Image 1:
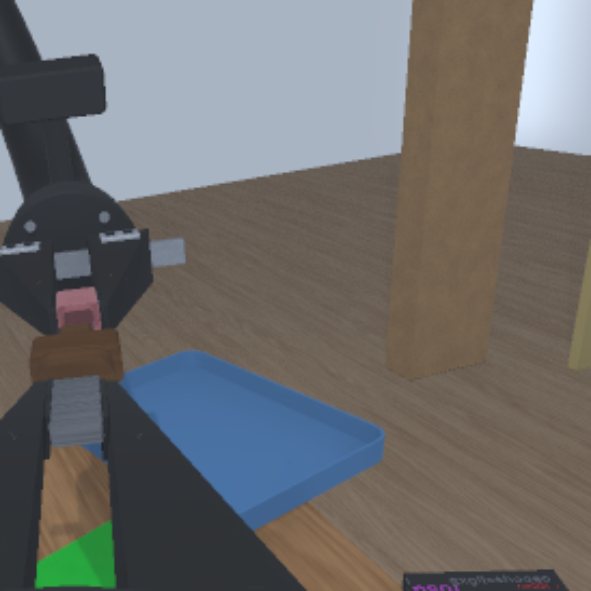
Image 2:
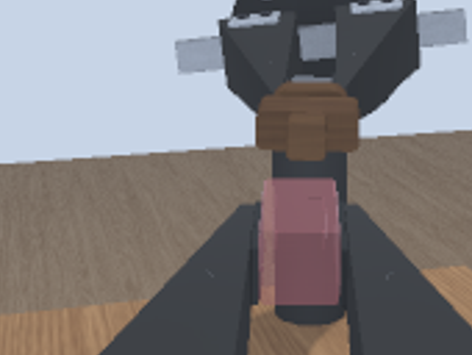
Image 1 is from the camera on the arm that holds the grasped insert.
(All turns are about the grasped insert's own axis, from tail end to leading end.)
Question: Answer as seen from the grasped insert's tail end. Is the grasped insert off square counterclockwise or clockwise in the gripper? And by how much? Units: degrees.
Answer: counterclockwise, 7 degrees
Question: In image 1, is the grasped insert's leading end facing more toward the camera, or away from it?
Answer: away
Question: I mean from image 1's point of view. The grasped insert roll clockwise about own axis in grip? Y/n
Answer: no
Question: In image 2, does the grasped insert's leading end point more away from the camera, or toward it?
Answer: toward
